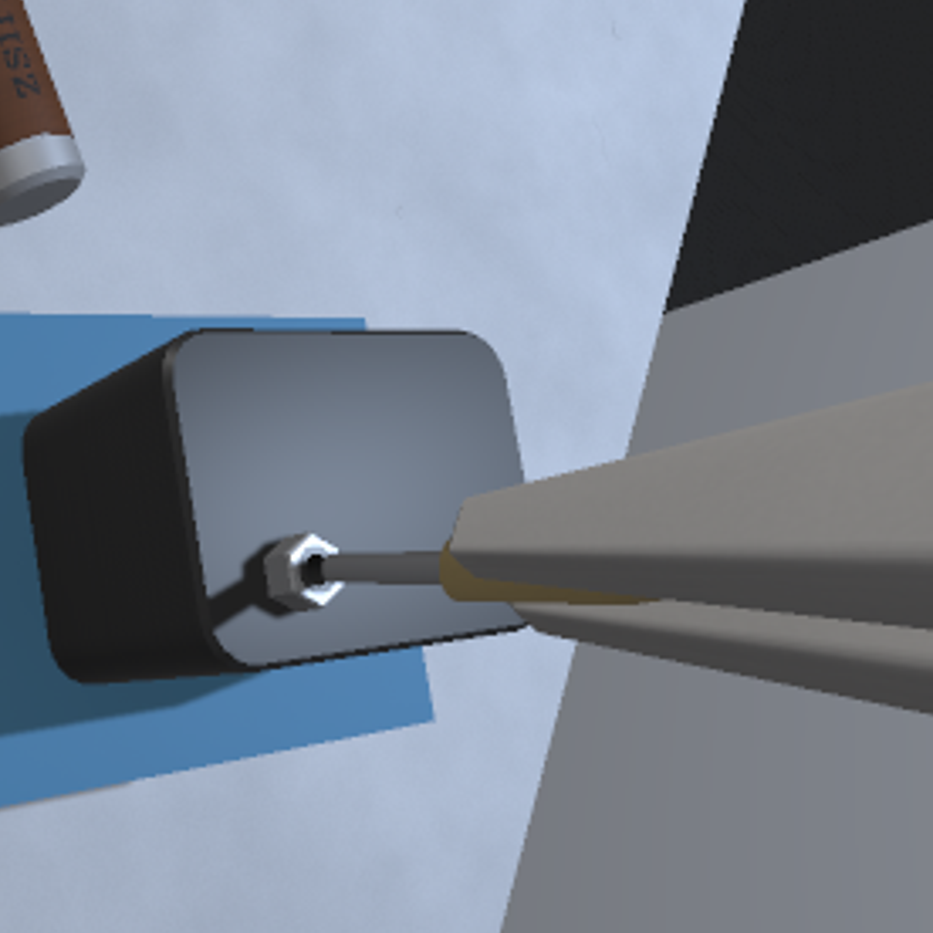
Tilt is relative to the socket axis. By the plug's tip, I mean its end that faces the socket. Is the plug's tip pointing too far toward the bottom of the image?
No
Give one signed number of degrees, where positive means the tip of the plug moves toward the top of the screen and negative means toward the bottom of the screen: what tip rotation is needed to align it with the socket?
-9
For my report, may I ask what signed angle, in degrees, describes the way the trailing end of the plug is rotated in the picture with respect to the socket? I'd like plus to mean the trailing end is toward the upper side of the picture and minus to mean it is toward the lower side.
-9°
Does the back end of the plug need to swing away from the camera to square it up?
No
